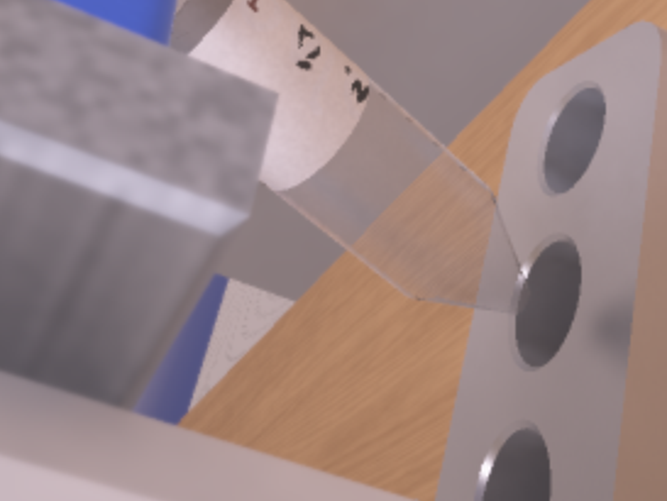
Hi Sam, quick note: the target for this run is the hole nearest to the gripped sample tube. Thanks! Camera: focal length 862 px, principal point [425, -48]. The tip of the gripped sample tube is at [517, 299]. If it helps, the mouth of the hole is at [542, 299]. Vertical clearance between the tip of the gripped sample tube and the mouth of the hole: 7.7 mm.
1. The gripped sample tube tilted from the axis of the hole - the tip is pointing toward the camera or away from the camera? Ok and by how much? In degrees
away, 15.5°
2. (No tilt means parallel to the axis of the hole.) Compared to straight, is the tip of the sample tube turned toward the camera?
No
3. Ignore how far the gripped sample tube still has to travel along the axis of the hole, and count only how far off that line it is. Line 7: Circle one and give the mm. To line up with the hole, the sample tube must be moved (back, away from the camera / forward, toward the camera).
Back, away from the camera, 6.1 mm
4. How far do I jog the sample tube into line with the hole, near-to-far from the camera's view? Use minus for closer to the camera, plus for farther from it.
+6.1 mm
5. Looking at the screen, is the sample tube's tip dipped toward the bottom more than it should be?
Yes
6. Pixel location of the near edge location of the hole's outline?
[572, 310]
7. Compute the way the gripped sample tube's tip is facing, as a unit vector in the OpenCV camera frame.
[0.65, 0.67, 0.37]
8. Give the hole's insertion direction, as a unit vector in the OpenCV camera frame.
[0.88, 0.42, 0.23]
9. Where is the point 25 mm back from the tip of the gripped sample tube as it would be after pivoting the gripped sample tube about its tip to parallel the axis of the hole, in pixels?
[379, 246]
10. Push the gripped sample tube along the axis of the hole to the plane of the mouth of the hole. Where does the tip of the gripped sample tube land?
[557, 314]
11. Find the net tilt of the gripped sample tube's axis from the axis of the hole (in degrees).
21.2°
